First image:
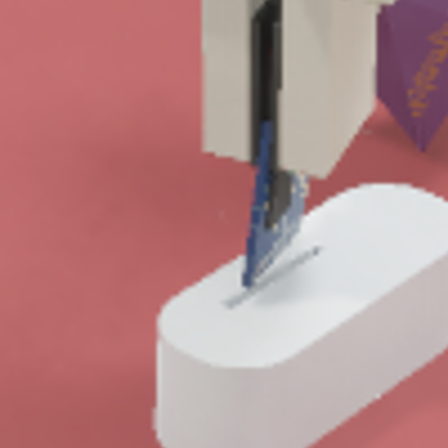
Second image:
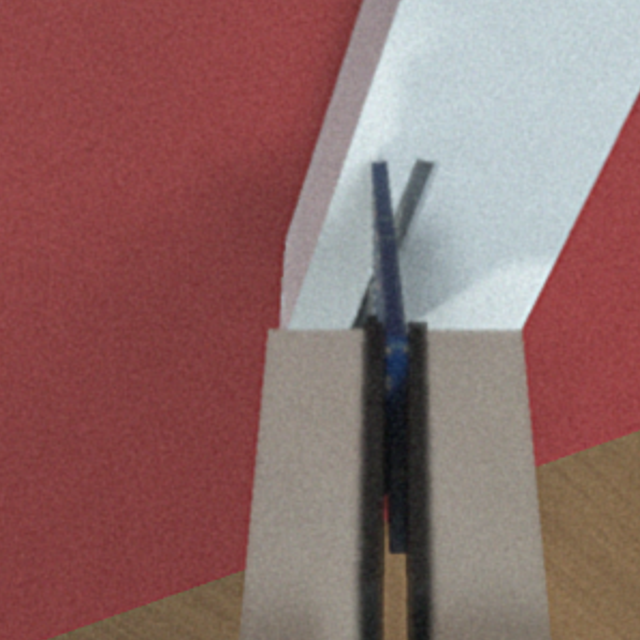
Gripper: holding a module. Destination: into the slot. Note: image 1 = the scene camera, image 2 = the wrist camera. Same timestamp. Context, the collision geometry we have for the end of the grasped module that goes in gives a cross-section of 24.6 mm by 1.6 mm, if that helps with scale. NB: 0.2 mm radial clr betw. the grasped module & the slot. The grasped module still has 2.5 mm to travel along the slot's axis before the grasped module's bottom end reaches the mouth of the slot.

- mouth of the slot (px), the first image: x=273, y=275
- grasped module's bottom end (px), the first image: x=271, y=259
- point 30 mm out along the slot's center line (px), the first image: x=283, y=122
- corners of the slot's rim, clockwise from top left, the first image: x=222, y=302, x=314, y=244, x=323, y=248, x=231, y=306
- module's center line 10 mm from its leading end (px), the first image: x=278, y=207
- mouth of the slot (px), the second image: x=388, y=256
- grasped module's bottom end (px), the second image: x=380, y=265
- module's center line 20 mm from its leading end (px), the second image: x=390, y=378
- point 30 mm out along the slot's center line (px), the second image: x=394, y=460
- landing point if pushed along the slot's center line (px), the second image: x=380, y=250
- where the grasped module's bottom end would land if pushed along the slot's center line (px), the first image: x=270, y=271
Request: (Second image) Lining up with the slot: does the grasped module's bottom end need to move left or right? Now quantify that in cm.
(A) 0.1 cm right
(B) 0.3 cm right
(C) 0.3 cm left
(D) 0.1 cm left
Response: A
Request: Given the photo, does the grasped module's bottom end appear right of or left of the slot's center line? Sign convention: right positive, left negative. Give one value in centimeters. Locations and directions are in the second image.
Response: -0.1
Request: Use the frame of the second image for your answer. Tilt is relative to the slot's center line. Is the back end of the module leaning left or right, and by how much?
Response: Right, 2°
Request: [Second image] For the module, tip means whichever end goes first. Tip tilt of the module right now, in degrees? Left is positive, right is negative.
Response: +2°
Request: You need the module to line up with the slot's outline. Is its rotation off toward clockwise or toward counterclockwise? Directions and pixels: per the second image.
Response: It's off toward counterclockwise.
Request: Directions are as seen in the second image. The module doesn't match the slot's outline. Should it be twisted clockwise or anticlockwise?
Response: clockwise
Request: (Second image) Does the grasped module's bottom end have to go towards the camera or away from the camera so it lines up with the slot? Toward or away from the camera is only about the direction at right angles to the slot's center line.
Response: away
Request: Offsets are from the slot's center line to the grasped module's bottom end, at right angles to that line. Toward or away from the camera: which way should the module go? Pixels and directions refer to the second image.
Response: Away from the camera
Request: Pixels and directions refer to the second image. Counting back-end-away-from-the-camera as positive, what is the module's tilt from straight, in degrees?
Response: -6 degrees
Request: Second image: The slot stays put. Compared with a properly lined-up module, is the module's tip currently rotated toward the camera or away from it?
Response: The tip is rotated 6° away from the camera.
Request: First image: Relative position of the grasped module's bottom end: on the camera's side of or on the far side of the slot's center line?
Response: far side
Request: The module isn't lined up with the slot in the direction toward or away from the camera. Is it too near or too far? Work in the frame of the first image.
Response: Too far
